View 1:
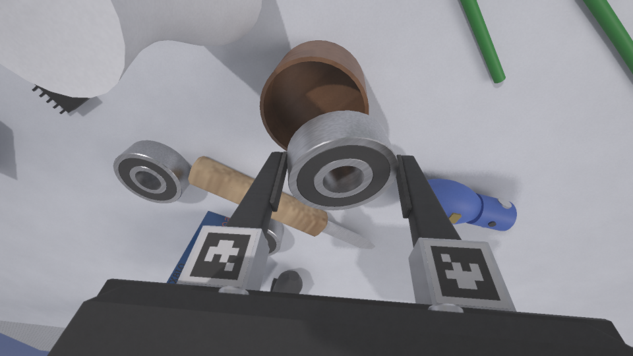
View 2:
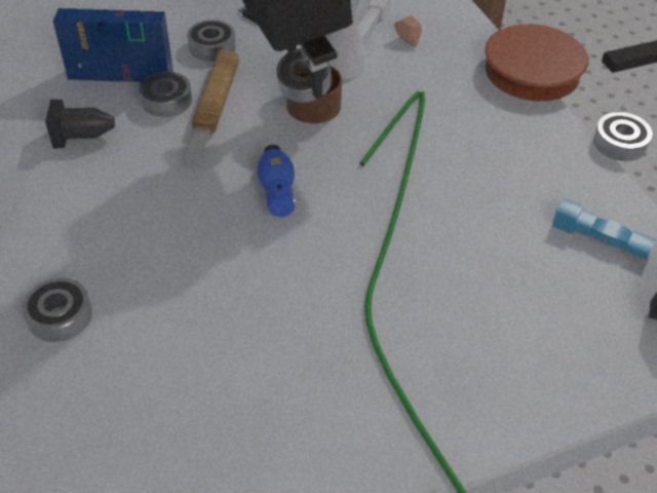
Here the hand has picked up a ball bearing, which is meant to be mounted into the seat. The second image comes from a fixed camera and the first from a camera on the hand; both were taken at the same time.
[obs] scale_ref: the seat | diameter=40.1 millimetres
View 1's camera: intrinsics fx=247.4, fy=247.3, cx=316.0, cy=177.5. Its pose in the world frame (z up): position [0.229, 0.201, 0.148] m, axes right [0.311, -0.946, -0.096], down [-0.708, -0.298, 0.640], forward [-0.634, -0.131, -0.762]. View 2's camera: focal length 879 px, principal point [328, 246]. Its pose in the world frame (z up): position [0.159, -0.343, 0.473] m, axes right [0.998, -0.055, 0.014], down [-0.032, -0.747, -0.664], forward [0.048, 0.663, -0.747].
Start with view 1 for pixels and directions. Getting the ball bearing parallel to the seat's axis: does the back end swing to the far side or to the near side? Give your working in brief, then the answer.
Leading end at [337, 153]
10 mm back along its center line: [341, 172]
If it were straight, that would be at [336, 169]
The difference has a component of 3.2 px to the far side
At about 2.16 px/mm, that's 3.2 / 2.16 = 1.5 mm
Its back end leans asin(1.5 / 10) = 9° that way, so its leading end points to the near side
So: near side

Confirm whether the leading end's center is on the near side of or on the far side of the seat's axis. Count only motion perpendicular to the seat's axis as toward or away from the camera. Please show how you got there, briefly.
View 1: leading end at [337, 153], seat at [313, 115]
View 2: leading end at [304, 80], seat at [313, 79]
Let g be the gap along the axis, d the offset away from view 1's camera, and s the offset to the right in view 1
s ≈ 11.4 mm
In view 1 it looks 11.9 mm out along the axis: 0.45 g + 0.89 d - 0.11 s = 11.9
In view 2 it looks -1.2 mm out along the axis: 0.79 g - 0.16 d - 0.59 s = -1.2
Solving: g = 9.1 mm, d = 10.2 mm
So: far side

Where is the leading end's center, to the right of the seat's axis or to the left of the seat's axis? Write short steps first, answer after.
Leading end at [337, 153], seat at [313, 115]
Gap along the axis ≈ 9.0 mm
Pushed straight in, it lands at [338, 141]
Its miss has a component of 27.9 px right
Scale that way ≈ 2.45 px/mm
Offset = 27.9 / 2.45 = 11.4 mm
So: right

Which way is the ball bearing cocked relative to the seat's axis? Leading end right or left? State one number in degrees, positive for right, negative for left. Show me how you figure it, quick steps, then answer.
Leading end at [337, 153]
10 mm back along its center line: [341, 172]
If it were straight, that would be at [336, 169]
The difference has a component of 5.8 px right
At about 2.74 px/mm, that's 5.8 / 2.74 = 2.1 mm
Its back end leans asin(2.1 / 10) = 12° that way, so its leading end points left
So: -12
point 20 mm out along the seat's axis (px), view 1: [307, 142]
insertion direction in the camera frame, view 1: [0.10, -0.64, 0.76]
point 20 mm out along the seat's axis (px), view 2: [314, 57]
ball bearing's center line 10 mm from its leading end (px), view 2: [303, 72]
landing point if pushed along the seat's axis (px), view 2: [304, 90]

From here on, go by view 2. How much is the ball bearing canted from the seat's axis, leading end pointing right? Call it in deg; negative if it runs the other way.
5

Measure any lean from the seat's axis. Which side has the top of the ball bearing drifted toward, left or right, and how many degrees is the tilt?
Left, 5°

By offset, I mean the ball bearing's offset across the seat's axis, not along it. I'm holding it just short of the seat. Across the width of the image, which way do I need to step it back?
To the right.

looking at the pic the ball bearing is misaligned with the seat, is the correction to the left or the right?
to the right
